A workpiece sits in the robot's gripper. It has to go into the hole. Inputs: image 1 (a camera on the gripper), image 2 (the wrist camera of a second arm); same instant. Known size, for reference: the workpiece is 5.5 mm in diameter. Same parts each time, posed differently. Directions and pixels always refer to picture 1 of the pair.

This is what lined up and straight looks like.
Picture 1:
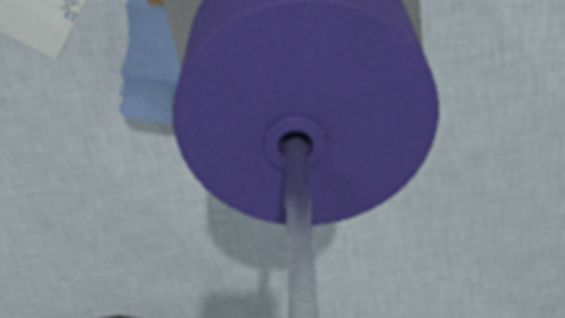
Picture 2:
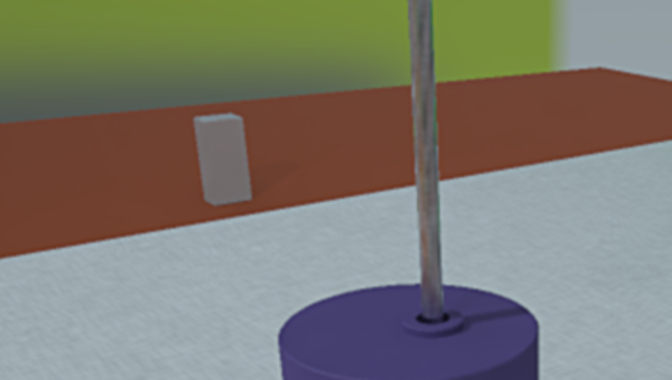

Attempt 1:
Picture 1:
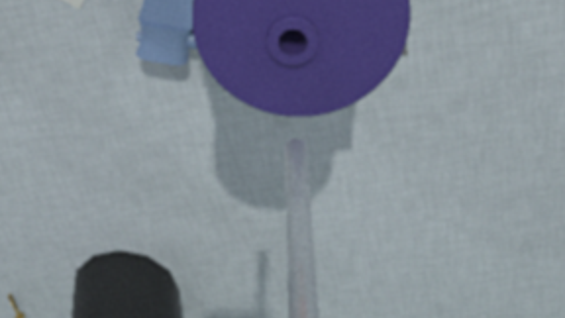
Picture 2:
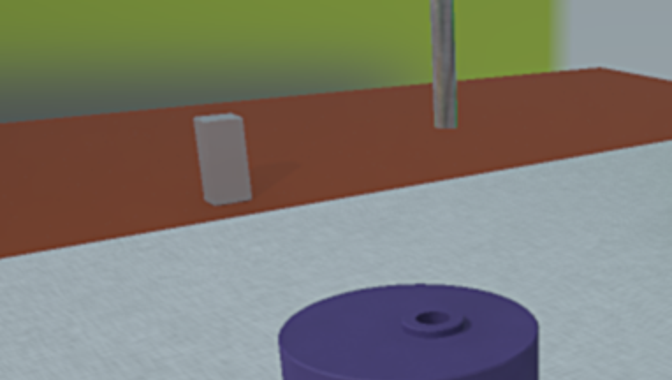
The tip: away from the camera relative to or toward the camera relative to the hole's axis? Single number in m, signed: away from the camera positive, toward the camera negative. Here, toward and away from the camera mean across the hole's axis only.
0.005

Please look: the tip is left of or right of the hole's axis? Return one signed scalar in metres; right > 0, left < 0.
-0.001

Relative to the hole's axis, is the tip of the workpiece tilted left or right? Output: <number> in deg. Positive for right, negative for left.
0
